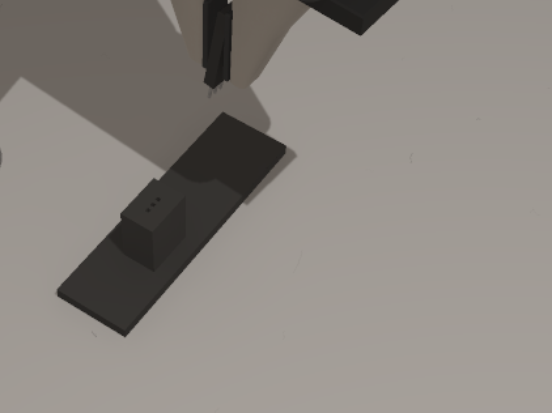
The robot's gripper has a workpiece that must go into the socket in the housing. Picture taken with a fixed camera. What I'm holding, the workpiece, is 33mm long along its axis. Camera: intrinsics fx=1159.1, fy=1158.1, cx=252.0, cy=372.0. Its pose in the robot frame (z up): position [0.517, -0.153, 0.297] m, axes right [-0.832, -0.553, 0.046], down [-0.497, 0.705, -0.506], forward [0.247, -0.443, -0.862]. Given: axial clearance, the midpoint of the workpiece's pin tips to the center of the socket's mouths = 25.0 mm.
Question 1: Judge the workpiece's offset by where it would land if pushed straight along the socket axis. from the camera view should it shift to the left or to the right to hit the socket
to the left
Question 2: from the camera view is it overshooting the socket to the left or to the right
to the right
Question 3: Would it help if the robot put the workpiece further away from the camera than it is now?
No
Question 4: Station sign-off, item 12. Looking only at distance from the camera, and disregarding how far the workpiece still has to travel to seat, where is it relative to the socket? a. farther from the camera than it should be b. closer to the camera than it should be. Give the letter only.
a
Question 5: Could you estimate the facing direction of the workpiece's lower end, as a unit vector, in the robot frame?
[0.12, 0.05, -0.99]
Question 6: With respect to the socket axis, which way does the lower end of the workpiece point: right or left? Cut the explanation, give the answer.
Left
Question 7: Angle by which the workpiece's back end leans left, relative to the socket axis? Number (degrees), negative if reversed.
-7
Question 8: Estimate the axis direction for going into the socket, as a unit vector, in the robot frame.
[0.00, 0.00, -1.00]
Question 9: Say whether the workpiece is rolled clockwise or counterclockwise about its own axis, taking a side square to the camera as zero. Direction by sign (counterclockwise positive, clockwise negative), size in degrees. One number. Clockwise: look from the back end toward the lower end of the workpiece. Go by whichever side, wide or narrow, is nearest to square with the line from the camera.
-30
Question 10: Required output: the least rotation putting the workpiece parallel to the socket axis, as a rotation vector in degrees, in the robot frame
[-3, 7, 0]
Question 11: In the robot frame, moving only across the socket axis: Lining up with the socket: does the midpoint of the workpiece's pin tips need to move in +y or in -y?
+y
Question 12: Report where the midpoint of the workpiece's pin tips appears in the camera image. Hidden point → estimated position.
(214, 92)
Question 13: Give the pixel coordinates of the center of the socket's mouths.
(153, 204)
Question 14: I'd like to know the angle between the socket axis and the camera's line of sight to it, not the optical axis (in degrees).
39°
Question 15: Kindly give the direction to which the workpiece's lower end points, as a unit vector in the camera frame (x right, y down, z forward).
[-0.18, 0.47, 0.86]
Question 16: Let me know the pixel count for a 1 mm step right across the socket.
3.4
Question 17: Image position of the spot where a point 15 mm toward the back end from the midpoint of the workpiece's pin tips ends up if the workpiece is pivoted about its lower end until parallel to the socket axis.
(215, 54)
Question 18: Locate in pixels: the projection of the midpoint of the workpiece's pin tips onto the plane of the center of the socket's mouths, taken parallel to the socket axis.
(213, 150)
